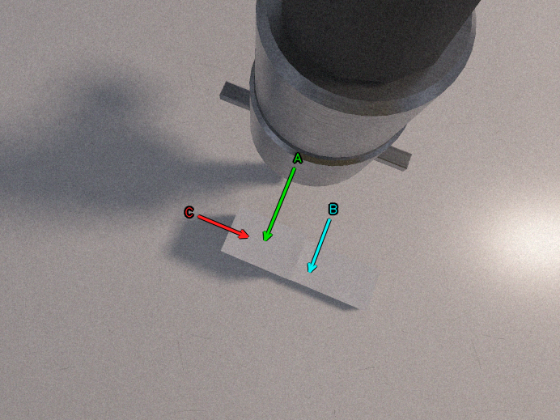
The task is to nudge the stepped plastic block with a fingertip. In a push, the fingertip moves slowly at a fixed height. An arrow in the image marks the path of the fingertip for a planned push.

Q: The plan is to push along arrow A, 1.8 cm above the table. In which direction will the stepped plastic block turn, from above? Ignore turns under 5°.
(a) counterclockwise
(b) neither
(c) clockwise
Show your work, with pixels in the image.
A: The push goes from [294, 168] to [265, 239].
In the image, it goes mostly down.
The center of mass is at [283, 252].
The push's line passes left of the center of mass.
Pushing down, left of the center of mass, turns it counterclockwise.
Answer: a
